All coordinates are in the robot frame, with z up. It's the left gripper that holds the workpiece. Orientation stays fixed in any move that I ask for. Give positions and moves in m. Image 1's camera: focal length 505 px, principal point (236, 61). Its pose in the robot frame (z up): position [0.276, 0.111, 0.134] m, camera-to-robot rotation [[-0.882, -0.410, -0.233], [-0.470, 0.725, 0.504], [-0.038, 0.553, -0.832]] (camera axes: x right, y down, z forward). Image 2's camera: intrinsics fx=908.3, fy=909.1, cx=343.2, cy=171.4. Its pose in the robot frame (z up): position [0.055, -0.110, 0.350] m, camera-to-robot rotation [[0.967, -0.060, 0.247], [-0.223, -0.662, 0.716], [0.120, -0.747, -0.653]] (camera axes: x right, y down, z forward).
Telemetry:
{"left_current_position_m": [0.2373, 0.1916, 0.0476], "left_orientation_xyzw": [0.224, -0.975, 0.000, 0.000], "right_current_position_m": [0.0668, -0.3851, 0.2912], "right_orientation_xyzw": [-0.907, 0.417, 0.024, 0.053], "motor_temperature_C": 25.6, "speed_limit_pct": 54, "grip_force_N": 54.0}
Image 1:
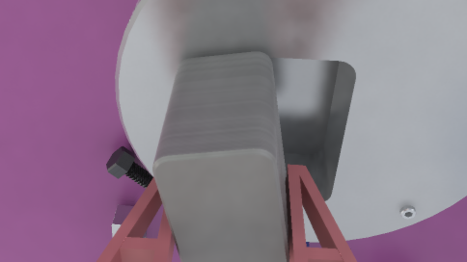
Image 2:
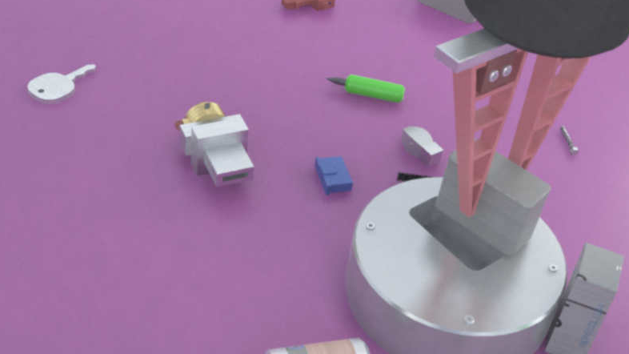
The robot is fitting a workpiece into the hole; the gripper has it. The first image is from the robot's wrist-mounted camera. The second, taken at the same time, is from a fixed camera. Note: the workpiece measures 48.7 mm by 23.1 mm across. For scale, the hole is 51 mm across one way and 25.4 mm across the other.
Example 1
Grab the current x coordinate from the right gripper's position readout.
0.0668 m
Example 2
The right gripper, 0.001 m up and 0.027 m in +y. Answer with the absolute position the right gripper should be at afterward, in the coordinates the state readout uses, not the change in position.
[0.0668, -0.3581, 0.2922]
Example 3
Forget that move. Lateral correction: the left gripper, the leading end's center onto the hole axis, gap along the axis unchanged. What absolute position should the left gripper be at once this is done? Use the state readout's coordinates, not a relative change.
[0.2219, 0.1872, 0.0476]
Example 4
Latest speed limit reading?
54%
